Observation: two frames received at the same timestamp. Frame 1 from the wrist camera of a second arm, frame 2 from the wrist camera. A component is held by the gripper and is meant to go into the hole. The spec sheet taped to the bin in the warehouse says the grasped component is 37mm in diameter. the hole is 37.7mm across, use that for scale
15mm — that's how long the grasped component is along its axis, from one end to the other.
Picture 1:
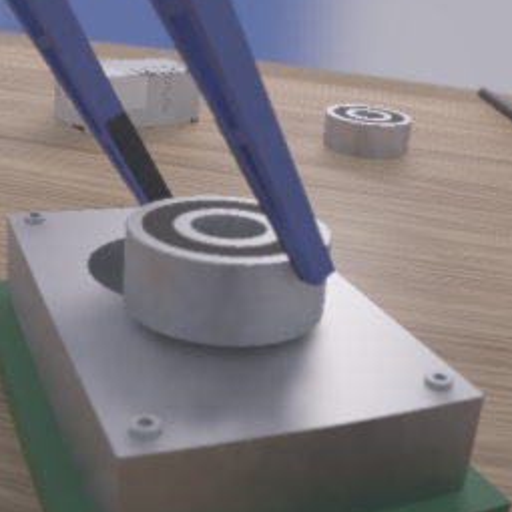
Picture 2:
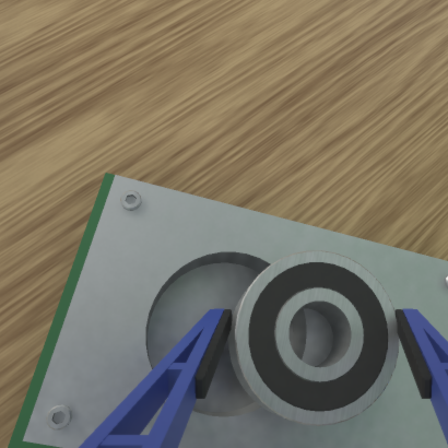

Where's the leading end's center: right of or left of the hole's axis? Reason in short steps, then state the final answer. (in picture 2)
Leading end at [305, 337], hole at [229, 330]
Gap along the axis ≈ 0.5 mm
Pushed straight in, it lands at [304, 338]
Its miss has a component of 75.8 px right
Scale that way ≈ 4.12 px/mm
Offset = 75.8 / 4.12 = 18.4 mm
Answer: right
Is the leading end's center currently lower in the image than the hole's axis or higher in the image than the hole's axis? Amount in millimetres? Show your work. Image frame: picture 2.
Leading end at [305, 337], hole at [229, 330]
Gap along the axis ≈ 0.5 mm
Pushed straight in, it lands at [304, 338]
Its miss has a component of 6.3 px down in the image
Scale that way ≈ 4.31 px/mm
Offset = 6.3 / 4.31 = 1.5 mm
Answer: 1.5 mm lower
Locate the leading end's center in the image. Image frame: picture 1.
[223, 301]
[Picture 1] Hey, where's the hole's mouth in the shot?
[181, 266]
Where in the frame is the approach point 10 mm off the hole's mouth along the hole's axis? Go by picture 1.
[184, 219]
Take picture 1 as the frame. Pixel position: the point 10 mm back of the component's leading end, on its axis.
[227, 250]
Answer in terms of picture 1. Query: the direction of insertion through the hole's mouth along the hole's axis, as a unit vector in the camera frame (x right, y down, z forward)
[-0.08, 0.96, 0.27]
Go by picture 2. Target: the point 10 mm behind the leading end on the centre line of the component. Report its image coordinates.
[315, 335]
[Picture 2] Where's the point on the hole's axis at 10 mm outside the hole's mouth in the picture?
[234, 327]
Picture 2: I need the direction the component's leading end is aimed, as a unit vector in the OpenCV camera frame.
[-0.24, 0.32, 0.92]
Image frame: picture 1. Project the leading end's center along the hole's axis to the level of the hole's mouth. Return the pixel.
[223, 303]
